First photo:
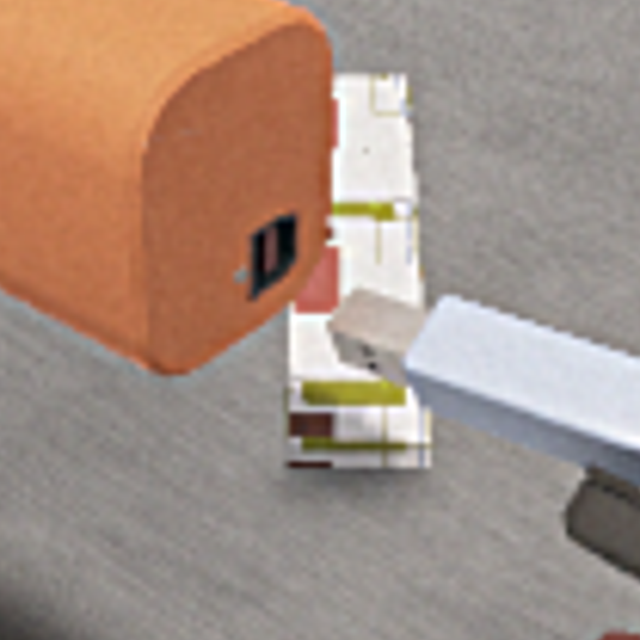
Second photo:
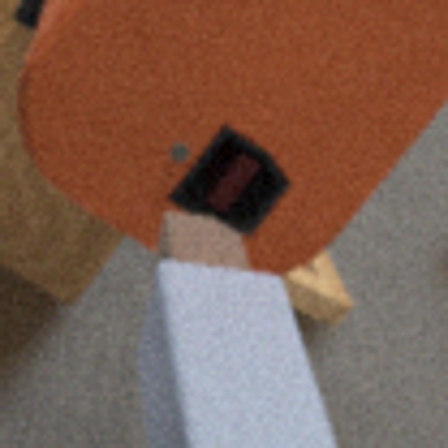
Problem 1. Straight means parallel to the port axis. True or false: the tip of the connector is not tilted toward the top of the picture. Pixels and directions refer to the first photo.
True

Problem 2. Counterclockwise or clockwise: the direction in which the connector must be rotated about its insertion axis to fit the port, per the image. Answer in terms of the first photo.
clockwise

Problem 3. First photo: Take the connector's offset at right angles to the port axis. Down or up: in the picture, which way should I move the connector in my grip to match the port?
up

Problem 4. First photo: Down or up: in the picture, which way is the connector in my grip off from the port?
down

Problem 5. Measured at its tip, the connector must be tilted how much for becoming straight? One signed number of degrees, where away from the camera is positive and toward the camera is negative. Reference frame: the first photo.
+1.8°

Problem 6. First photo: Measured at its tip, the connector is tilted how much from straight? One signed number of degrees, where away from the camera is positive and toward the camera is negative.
-1.8°
